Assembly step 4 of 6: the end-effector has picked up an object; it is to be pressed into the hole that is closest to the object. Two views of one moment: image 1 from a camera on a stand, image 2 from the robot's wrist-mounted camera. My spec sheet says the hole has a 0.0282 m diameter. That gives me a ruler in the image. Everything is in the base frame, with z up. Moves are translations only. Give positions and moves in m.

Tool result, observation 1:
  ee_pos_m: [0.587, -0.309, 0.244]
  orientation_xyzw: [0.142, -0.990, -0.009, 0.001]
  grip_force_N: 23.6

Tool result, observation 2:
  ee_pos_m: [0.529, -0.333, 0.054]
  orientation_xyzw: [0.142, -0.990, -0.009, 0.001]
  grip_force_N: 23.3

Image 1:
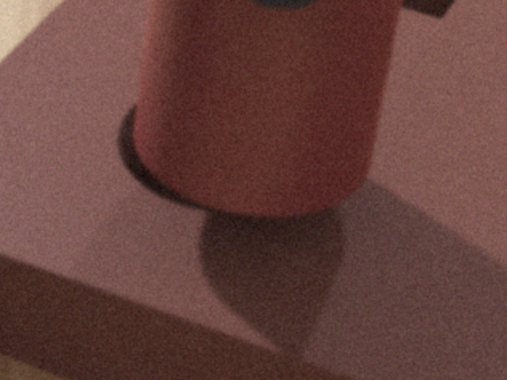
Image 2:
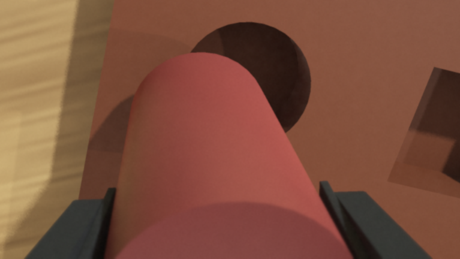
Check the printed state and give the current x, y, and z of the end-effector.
[0.529, -0.333, 0.054]

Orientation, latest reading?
[0.142, -0.990, -0.009, 0.001]
